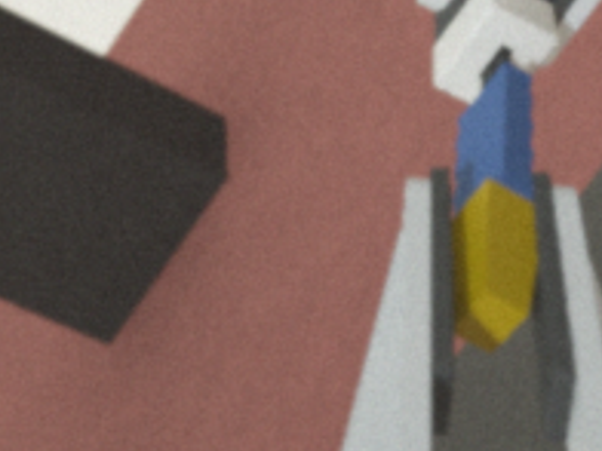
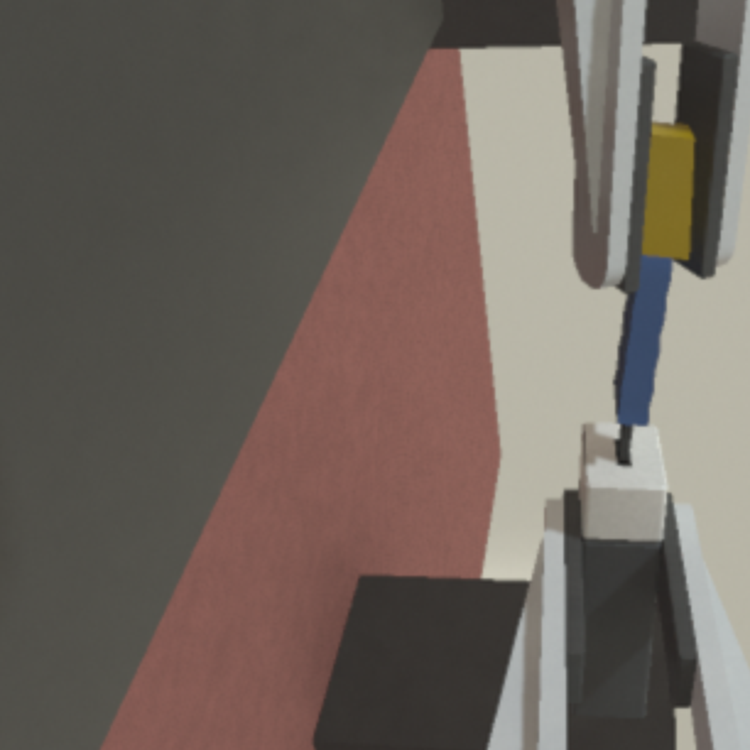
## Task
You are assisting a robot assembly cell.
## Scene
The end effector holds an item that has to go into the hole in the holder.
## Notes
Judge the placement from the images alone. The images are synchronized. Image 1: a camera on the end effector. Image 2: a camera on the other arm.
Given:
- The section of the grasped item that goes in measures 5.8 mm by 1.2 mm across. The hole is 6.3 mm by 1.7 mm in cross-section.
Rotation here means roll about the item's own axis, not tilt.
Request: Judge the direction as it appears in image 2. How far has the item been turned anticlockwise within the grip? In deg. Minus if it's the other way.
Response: -29
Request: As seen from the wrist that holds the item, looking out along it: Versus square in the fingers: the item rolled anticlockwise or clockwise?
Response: clockwise
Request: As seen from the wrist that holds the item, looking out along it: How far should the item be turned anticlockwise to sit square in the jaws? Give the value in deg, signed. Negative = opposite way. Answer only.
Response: 29
